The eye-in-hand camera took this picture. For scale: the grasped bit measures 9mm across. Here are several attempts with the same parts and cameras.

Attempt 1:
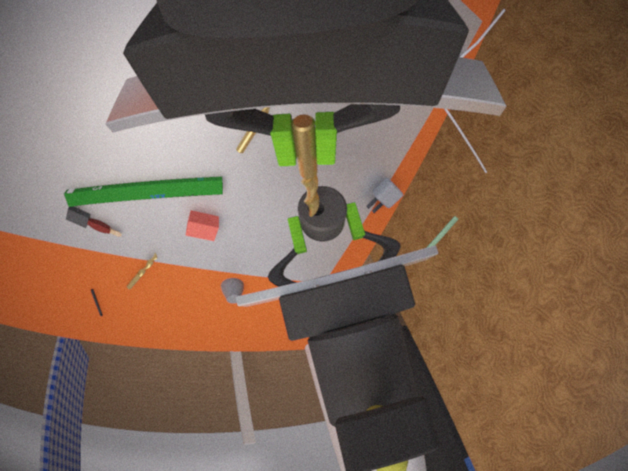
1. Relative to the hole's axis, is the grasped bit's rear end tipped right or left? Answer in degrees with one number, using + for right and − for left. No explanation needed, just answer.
0
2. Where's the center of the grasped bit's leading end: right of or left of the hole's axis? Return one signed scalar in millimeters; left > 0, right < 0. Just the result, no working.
2.4
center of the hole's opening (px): [316, 208]
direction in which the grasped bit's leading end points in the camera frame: [0.04, 0.33, 0.94]

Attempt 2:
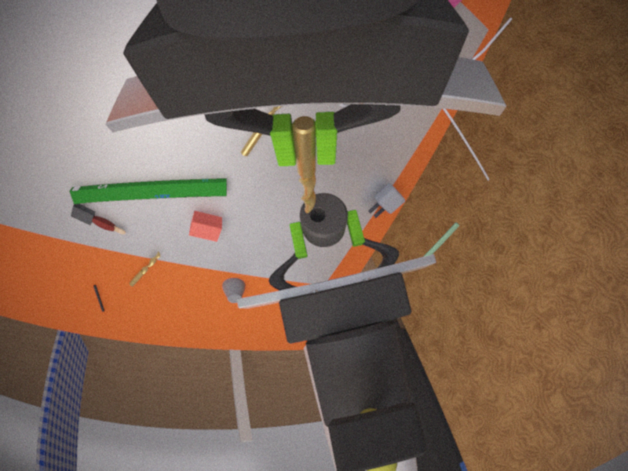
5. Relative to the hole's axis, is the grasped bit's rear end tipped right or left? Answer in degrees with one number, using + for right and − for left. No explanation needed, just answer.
1
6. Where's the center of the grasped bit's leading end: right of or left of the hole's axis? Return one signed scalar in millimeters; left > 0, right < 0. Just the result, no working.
5.4
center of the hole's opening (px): [317, 214]
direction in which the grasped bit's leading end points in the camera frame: [0.00, 0.29, 0.96]

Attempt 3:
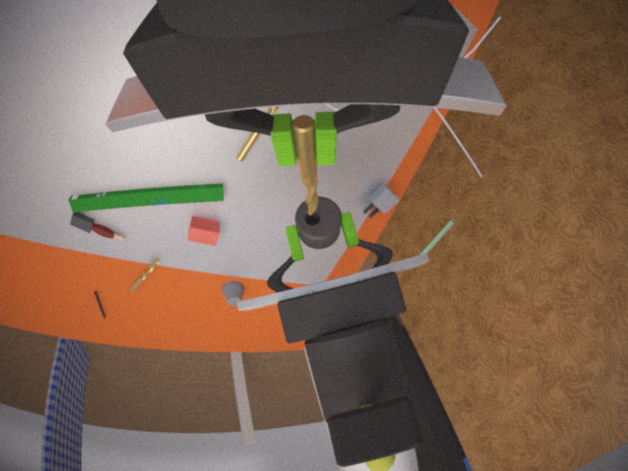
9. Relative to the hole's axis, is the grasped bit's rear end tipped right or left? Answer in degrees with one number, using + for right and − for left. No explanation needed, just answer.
0
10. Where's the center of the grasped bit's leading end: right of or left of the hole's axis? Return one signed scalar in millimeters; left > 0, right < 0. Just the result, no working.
0.0
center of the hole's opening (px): [312, 218]
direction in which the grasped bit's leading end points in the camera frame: [0.03, 0.32, 0.95]

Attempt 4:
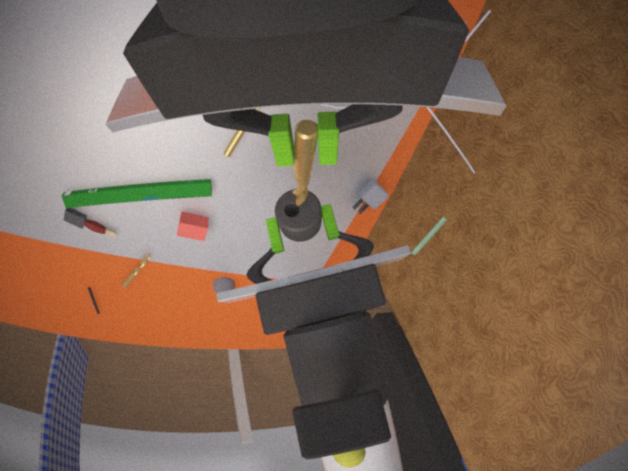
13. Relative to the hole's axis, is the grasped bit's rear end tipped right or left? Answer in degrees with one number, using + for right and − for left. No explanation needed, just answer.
5
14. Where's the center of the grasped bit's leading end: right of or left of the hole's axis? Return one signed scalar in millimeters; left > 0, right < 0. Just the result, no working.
-6.3
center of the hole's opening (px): [291, 209]
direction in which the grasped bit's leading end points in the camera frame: [-0.08, 0.21, 0.98]

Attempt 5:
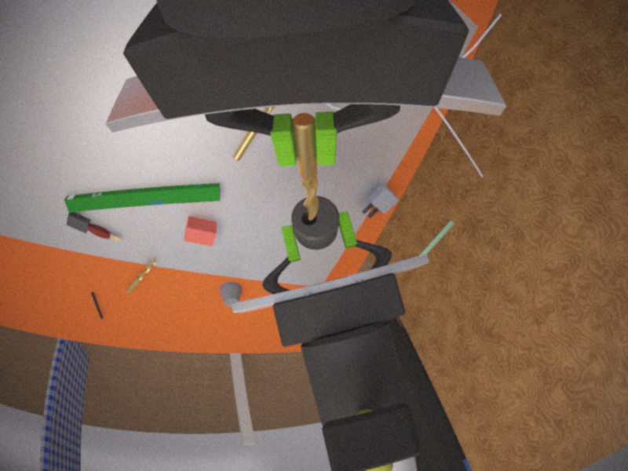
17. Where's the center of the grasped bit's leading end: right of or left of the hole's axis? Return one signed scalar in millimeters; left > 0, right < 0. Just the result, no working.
-2.0
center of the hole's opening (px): [309, 217]
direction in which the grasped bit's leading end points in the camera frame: [0.03, 0.37, 0.93]

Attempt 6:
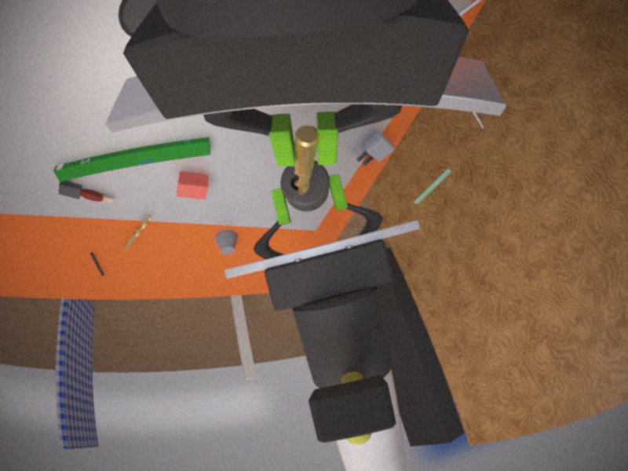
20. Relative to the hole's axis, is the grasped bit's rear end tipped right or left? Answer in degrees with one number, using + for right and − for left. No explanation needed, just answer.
5
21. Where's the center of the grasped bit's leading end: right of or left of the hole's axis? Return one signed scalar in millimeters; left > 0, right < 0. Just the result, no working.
-0.7
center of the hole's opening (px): [298, 182]
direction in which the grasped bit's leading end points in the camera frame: [-0.07, 0.09, 0.99]

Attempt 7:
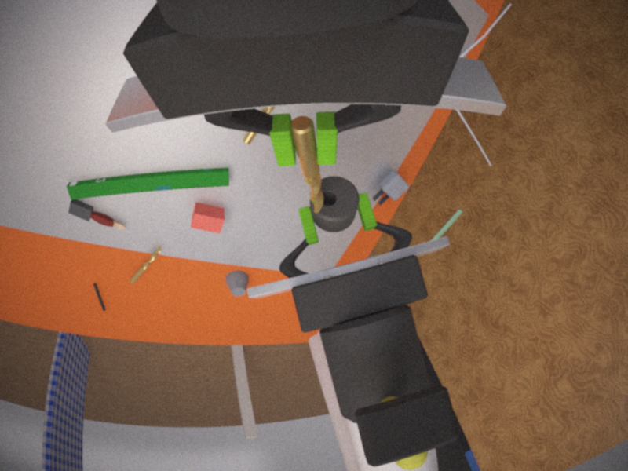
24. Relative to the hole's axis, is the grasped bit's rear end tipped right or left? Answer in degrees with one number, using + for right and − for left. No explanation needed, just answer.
-3
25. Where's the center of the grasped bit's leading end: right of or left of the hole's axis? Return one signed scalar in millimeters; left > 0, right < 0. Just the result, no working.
6.8
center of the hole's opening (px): [328, 198]
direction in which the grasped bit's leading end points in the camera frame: [0.08, 0.29, 0.95]
